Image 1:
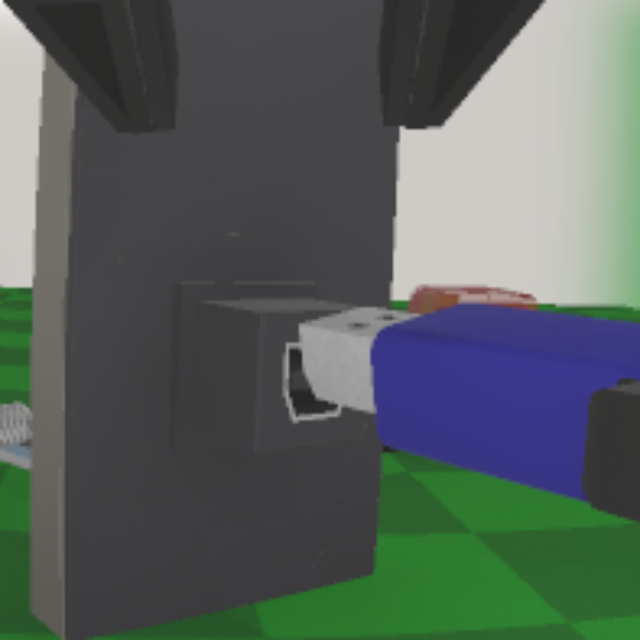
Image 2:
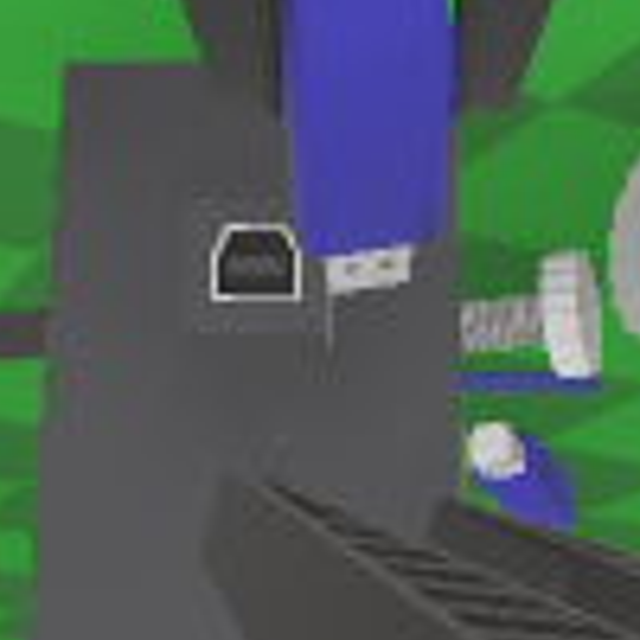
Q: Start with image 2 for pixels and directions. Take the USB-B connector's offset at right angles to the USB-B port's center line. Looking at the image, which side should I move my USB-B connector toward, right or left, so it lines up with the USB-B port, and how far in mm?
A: Left, 11.3 mm

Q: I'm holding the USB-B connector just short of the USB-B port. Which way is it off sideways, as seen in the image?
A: Right.

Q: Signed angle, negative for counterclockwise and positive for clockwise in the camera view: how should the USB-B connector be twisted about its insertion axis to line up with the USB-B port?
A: 10°

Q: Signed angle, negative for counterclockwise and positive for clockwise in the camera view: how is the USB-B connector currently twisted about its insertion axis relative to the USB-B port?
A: -10°

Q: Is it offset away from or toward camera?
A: Toward
